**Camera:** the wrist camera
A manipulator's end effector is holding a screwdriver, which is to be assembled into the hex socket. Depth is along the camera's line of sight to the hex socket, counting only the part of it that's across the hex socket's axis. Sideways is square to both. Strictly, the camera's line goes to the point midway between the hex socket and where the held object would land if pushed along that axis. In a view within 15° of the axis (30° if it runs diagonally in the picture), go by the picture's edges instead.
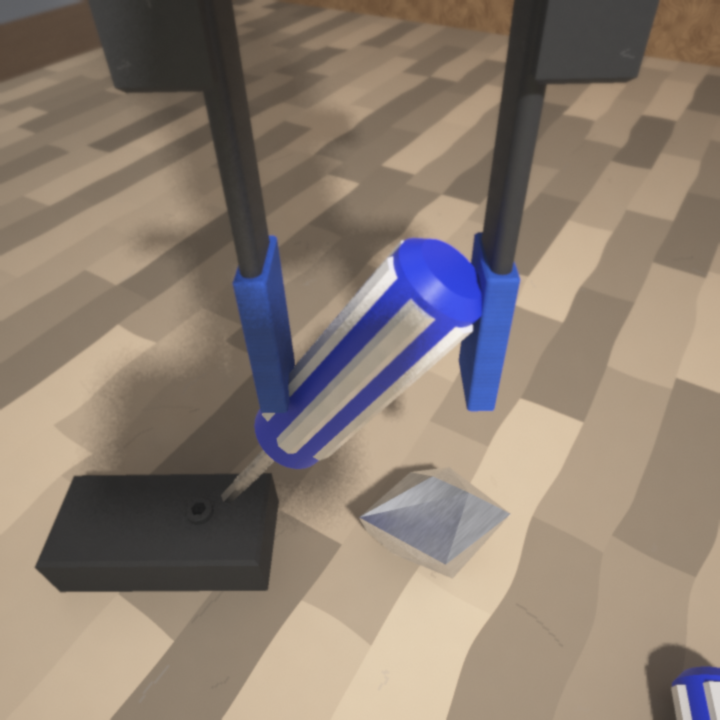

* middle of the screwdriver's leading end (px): (227, 497)
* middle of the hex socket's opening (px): (198, 508)
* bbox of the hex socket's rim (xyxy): [191, 502, 205, 514]
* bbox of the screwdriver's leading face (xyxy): [221, 490, 234, 503]
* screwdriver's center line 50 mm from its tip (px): (302, 421)
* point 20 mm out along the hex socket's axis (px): (182, 474)
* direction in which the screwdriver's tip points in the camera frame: [-0.54, 0.55, 0.63]
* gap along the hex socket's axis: 7 mm
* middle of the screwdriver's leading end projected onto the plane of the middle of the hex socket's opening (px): (232, 509)
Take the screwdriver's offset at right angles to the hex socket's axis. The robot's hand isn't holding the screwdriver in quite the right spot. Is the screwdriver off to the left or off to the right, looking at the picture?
It's off to the right.
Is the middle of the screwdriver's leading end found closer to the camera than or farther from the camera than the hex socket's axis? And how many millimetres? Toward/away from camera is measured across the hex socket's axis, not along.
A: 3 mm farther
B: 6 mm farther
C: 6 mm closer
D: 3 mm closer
C
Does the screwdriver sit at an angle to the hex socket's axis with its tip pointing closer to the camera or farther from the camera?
farther
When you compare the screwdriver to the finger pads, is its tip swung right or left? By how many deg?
left, 34°
